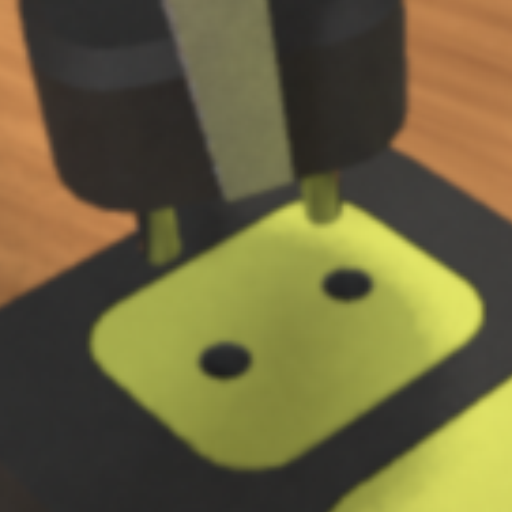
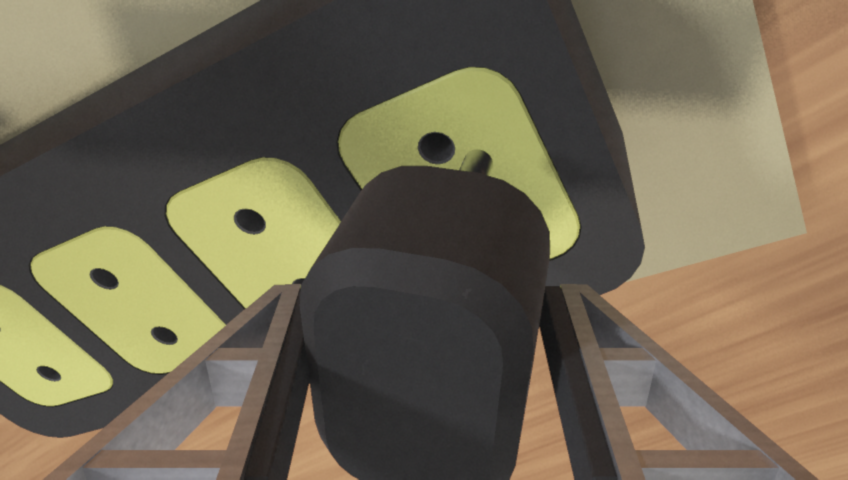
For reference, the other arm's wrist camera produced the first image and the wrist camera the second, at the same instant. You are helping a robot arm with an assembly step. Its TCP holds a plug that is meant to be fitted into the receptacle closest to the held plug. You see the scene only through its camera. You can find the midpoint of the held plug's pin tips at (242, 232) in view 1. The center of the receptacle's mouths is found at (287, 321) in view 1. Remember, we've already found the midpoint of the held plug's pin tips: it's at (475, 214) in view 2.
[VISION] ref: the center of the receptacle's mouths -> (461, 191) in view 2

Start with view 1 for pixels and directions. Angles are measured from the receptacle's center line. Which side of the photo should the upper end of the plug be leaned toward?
The right.

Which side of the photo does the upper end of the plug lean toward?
The left.

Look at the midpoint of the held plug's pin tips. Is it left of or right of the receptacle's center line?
left

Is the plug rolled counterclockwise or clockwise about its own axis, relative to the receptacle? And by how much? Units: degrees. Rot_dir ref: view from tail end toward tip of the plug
clockwise, 28 degrees

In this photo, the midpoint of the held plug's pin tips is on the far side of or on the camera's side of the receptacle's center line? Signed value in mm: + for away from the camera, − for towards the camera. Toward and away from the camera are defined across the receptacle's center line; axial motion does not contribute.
2

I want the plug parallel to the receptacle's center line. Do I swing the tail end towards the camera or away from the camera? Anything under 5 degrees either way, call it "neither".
away
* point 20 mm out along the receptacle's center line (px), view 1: (282, 187)
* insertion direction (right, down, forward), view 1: [0.04, 0.78, 0.63]
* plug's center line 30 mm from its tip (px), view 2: (427, 346)
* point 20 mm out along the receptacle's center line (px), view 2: (450, 267)
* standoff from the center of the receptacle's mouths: 12 mm
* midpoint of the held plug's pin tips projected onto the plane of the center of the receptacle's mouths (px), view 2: (480, 172)
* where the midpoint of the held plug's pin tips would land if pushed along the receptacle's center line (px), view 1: (246, 310)

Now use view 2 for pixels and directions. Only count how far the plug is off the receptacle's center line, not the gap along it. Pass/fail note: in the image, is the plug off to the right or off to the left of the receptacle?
Off to the right
